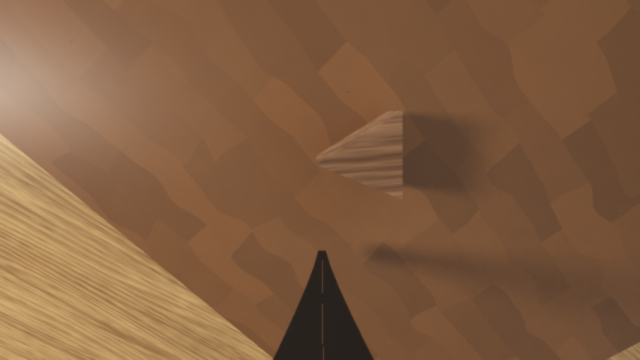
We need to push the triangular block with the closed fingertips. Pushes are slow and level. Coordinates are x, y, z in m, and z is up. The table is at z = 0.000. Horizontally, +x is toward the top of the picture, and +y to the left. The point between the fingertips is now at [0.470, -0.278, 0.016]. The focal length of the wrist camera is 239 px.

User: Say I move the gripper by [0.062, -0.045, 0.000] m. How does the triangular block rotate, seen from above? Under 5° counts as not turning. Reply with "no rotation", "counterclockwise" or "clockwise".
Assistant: counterclockwise

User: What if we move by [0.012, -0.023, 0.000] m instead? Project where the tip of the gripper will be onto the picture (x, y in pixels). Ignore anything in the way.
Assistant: [359, 239]

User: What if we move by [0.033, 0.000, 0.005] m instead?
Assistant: [322, 210]
